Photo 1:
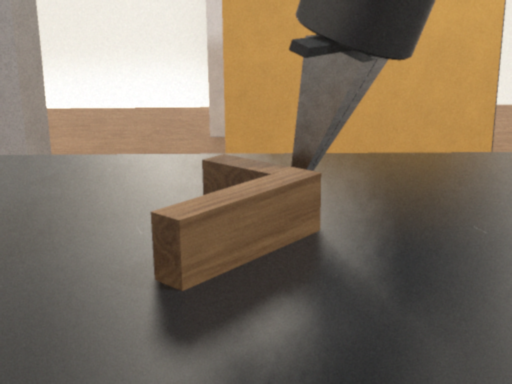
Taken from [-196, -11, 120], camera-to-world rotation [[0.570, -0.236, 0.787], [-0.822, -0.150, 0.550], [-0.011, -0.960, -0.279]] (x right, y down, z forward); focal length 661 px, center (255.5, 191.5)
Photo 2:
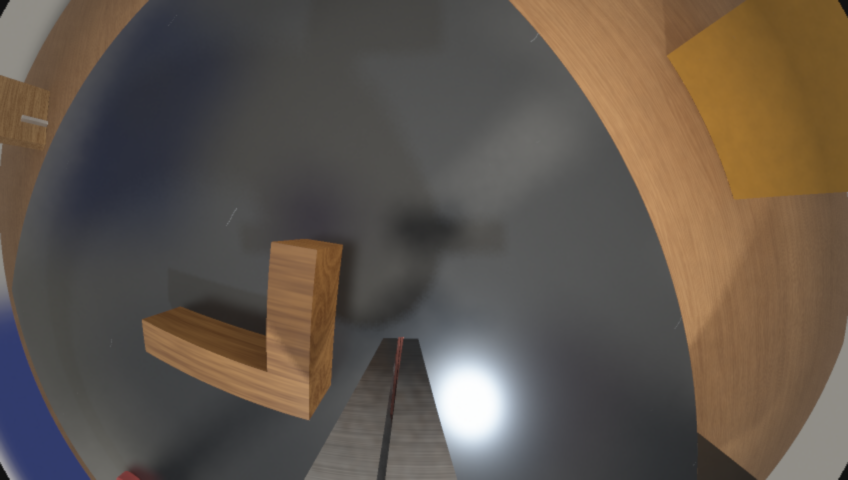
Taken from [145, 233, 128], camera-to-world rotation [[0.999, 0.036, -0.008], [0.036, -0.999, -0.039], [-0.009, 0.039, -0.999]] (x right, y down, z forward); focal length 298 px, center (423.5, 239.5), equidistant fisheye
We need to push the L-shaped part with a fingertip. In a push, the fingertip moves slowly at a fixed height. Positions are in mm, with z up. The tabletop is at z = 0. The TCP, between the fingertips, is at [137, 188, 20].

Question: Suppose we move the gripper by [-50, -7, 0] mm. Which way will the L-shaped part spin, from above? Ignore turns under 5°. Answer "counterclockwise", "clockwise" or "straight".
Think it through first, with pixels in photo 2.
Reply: The push goes from [401, 344] to [283, 347].
In photo 2, it goes mostly left.
The center of mass is at [250, 341]. Projected to the push's height, it's at [245, 344].
The push's line passes through the center of mass.
Pushing left, through the center of mass, slides it with almost no turn.
Answer: straight
